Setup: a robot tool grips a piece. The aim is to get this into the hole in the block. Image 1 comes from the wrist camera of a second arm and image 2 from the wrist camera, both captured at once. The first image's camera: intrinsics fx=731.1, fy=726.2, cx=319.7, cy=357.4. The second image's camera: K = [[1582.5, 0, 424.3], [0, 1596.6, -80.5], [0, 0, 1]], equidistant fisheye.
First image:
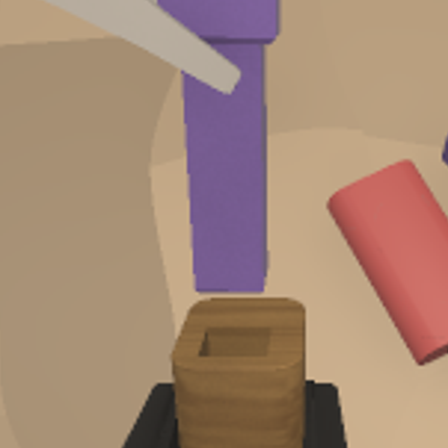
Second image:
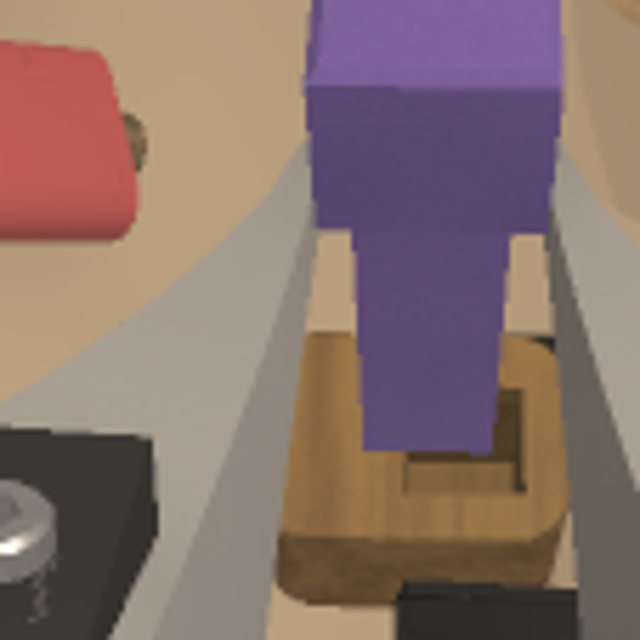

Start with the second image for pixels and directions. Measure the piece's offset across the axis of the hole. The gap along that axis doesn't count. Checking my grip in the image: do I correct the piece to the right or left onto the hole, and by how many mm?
Right, 4.1 mm

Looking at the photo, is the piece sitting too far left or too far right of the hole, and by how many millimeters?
Too far left, 4.1 mm

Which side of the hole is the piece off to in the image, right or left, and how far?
Left, 4.1 mm
